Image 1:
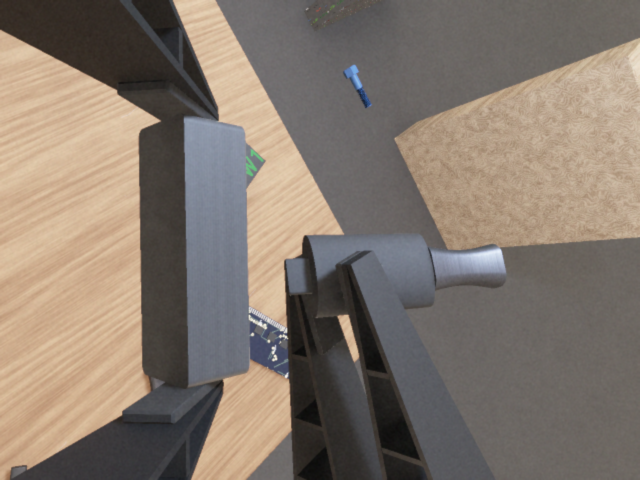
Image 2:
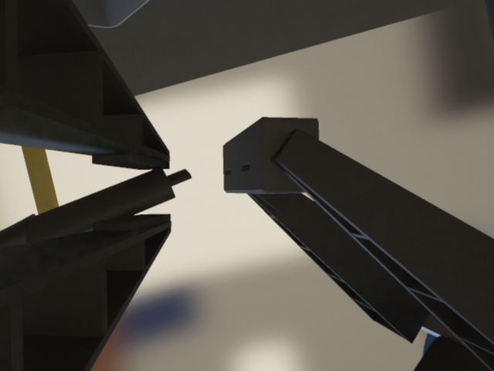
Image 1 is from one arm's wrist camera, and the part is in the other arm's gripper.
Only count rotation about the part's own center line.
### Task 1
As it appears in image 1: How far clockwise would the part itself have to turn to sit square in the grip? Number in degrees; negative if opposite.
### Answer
+14.7

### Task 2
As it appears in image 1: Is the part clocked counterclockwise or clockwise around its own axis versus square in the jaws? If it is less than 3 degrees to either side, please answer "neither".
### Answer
counterclockwise

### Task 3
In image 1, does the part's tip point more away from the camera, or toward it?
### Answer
toward
